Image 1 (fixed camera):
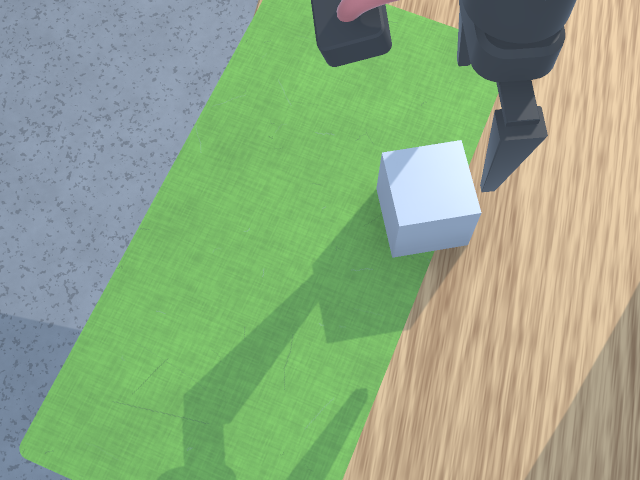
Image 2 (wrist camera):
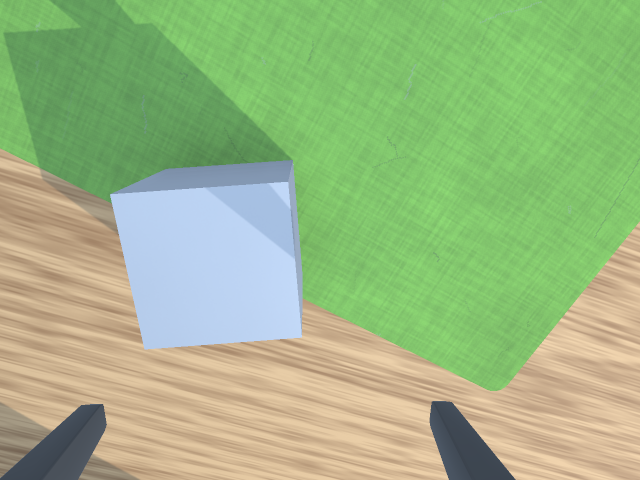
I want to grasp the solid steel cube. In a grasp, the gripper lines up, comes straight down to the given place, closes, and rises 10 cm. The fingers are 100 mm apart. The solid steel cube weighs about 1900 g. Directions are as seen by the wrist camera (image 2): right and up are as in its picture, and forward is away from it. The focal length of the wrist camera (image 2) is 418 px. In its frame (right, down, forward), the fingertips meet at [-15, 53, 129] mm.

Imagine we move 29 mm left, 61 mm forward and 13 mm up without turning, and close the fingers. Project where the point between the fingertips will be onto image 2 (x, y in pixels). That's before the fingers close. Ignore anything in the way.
[223, 327]

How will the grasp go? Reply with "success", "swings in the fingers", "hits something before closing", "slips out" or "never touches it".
slips out
